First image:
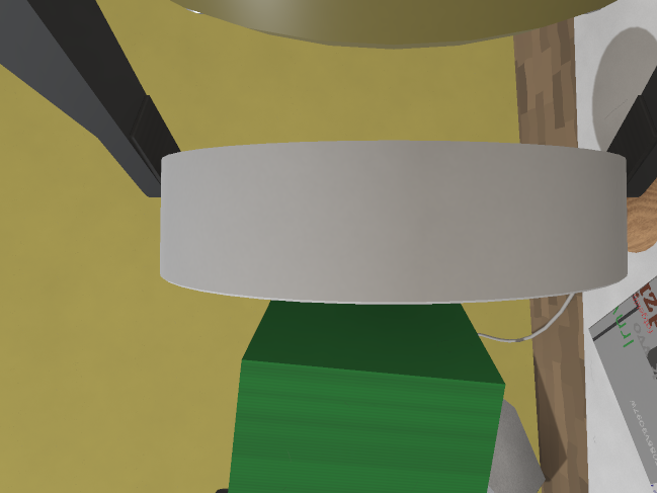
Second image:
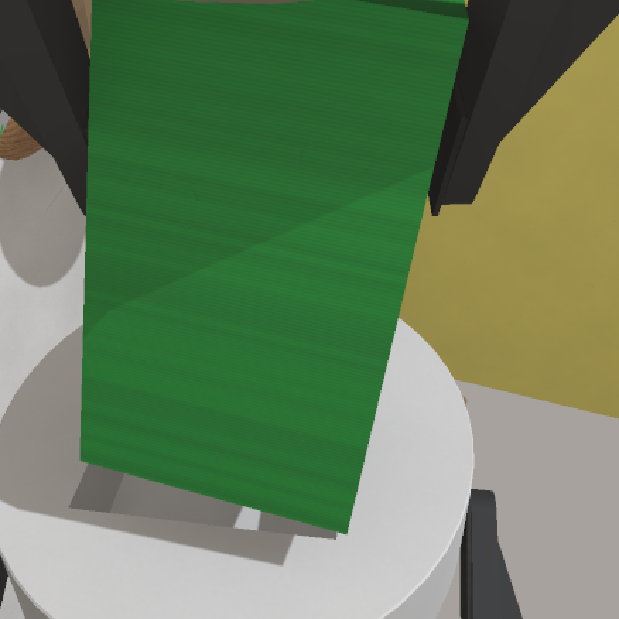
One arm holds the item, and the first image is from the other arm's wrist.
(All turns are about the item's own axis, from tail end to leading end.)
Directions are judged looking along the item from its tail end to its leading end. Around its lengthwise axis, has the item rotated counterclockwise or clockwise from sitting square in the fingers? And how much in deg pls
clockwise, 13°
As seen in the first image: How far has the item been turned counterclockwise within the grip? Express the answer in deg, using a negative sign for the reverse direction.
+13
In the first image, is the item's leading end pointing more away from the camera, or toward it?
toward
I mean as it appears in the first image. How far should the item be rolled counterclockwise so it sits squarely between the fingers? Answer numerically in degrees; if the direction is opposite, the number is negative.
-13
